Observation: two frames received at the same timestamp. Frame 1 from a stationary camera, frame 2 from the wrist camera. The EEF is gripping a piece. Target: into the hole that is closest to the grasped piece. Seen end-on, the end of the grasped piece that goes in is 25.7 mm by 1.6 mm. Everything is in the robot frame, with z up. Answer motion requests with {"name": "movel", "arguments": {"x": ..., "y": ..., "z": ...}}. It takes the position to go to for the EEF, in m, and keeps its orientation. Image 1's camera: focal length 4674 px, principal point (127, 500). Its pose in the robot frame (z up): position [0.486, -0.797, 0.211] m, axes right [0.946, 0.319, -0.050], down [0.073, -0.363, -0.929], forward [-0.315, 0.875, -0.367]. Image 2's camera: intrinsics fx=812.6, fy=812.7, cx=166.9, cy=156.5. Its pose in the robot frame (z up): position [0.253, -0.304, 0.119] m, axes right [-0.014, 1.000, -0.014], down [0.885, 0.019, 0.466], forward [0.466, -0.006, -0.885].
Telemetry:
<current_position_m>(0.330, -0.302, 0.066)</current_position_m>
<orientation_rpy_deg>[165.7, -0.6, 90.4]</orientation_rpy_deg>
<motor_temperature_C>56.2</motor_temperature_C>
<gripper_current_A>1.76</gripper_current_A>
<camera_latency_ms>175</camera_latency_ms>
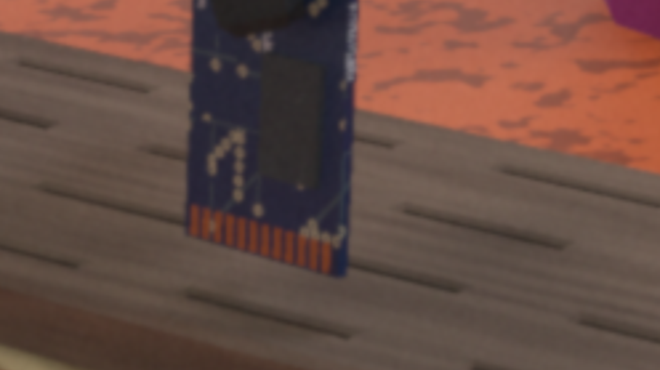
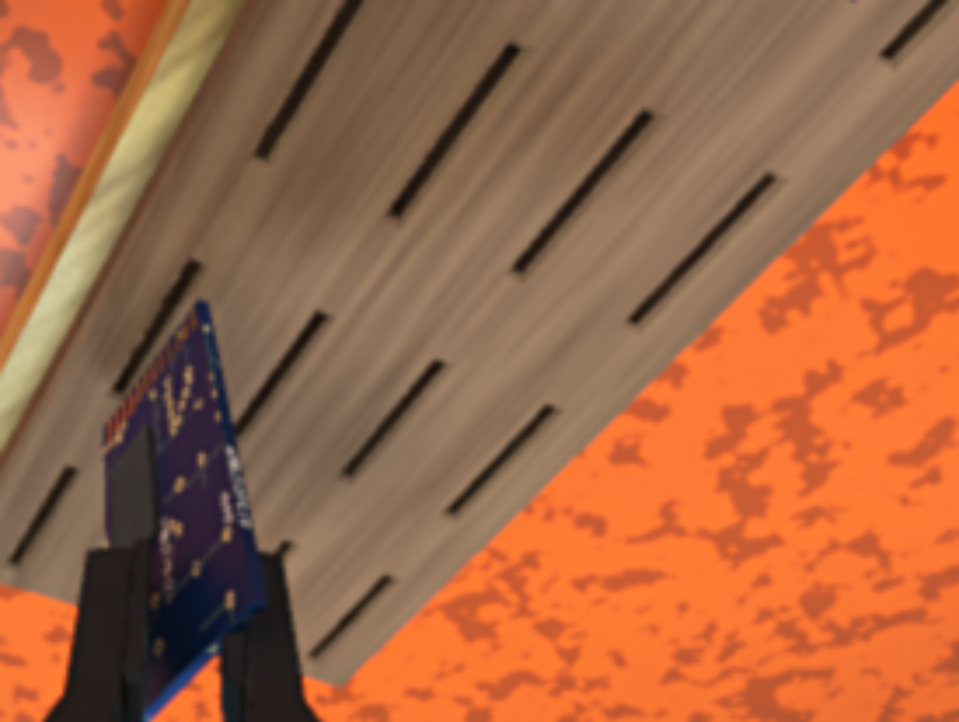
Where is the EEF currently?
(0.330, -0.302, 0.066)
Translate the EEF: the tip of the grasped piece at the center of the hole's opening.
{"name": "movel", "arguments": {"x": 0.330, "y": -0.302, "z": 0.059}}
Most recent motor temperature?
56.2 C
